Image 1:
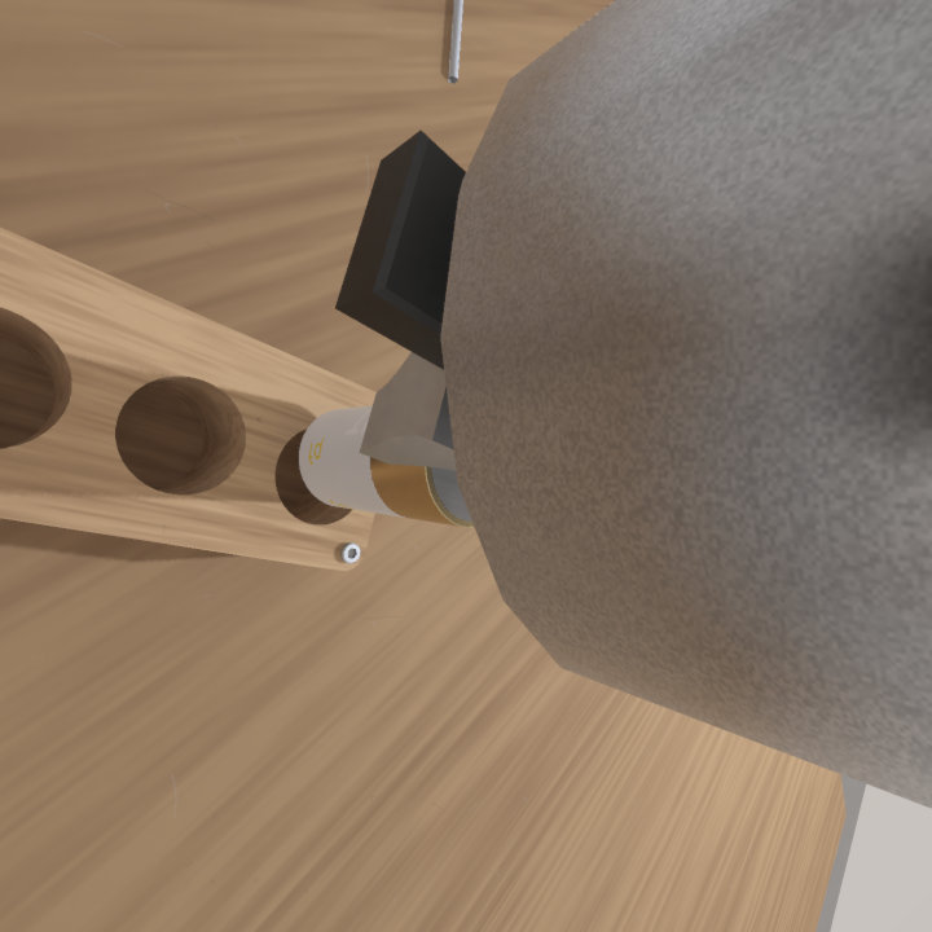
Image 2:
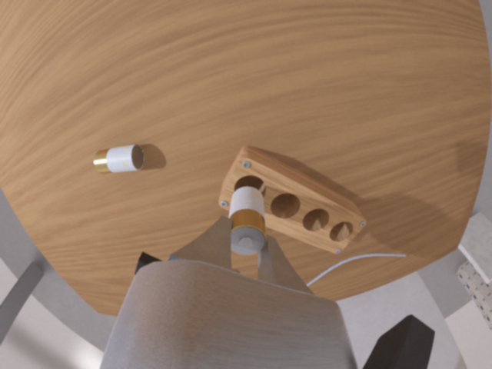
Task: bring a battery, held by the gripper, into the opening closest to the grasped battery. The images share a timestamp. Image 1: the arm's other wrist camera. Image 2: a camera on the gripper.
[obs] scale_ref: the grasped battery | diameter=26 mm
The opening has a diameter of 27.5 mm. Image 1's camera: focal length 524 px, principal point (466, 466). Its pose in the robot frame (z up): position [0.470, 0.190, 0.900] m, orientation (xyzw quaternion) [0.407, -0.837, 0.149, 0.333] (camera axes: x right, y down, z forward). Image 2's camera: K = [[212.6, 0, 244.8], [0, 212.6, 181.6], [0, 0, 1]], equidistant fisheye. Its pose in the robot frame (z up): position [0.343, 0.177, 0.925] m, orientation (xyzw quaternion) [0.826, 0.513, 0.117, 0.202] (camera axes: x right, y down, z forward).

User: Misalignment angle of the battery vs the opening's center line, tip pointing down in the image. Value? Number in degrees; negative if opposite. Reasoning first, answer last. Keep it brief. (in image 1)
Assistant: Tip at (344, 458)
10 mm back along its center line: (365, 458)
If it were straight, that would be at (364, 458)
The difference has a component of 0.2 px down in the image
At about 3.98 px/mm, that's 0.2 / 3.98 = 0.1 mm
Its tail end leans asin(0.1 / 10) = 1° that way, so its tip points up in the image
So: -1

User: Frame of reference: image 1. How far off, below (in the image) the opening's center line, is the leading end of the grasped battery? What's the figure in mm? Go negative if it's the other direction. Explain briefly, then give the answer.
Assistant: Tip at (344, 458), opening at (323, 475)
Gap along the axis ≈ 9.3 mm
Pushed straight in, it lands at (327, 457)
Its miss has a component of 18.0 px up in the image
Scale that way ≈ 3.6 px/mm
Offset = 18.0 / 3.6 = 5.0 mm
So: -5.0

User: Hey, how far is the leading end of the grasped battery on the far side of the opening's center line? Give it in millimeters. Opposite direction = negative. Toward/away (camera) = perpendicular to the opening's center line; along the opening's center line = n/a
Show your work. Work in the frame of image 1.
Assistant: Image 1: tip at (344, 458), opening at (323, 475)
Image 2: tip at (247, 200), opening at (250, 189)
Let g be the gap along the axis, d the offset away from image 1's camera, and s the offset downward in image 1
s ≈ -5.0 mm
In image 1 it looks 4.9 mm out along the axis: 0.46 g + 0.88 d + 0.03 s = 4.9
In image 2 it looks 8.5 mm out along the axis: 0.49 g - 0.24 d - 0.84 s = 8.5
Solving: g = 9.2 mm, d = 0.9 mm
So: 0.9
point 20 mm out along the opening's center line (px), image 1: (362, 478)
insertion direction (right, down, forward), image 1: [-0.68, -0.02, 0.73]
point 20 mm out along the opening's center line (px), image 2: (250, 202)
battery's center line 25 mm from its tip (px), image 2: (246, 218)
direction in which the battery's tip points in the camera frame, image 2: [0.03, -0.45, 0.89]
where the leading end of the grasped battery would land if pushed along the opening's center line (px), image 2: (247, 194)

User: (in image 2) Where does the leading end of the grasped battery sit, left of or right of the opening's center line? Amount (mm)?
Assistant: 2.1 mm left

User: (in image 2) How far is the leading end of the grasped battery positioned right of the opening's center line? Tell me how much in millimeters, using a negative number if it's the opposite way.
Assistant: -2.1
